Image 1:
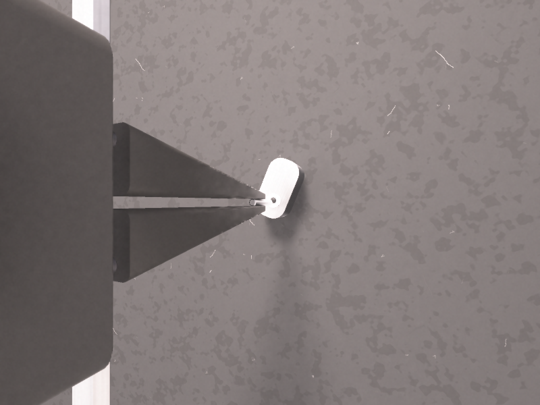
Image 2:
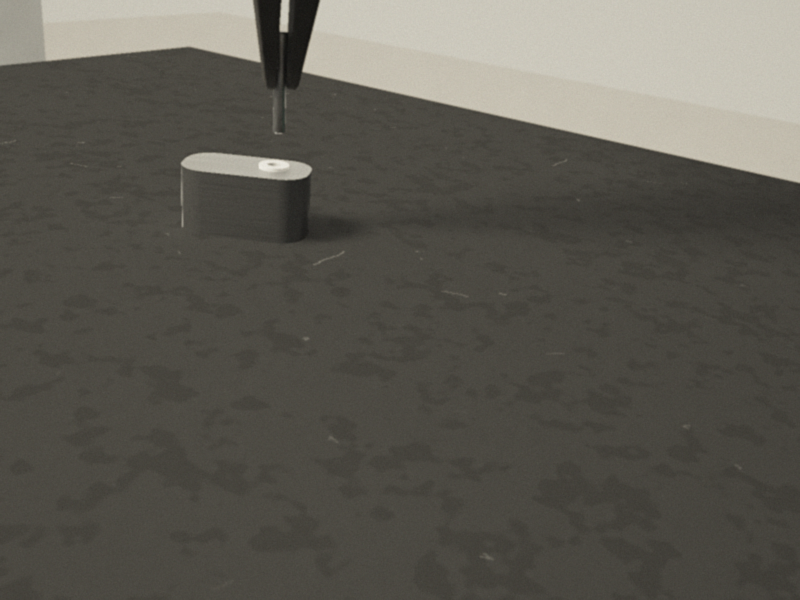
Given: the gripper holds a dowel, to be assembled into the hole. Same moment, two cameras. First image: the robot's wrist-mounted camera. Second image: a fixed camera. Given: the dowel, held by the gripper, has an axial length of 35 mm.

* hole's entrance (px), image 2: x=273, y=164
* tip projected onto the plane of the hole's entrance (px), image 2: x=277, y=163

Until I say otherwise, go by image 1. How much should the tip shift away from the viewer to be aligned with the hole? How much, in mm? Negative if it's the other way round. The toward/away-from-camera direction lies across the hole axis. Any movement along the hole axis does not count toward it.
0.6
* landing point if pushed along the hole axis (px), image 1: x=274, y=202
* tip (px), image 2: x=278, y=132
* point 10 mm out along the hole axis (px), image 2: x=274, y=137
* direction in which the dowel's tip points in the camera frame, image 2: [-0.09, 0.91, 0.41]
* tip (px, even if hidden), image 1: x=269, y=202
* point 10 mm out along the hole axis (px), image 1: x=269, y=200
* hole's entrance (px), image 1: x=273, y=200

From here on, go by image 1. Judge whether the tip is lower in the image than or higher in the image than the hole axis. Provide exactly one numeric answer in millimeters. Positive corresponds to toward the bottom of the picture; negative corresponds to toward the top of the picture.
1.5
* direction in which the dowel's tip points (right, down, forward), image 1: [0.29, 0.00, 0.96]
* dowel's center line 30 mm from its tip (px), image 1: x=255, y=202
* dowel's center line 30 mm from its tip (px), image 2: x=281, y=47
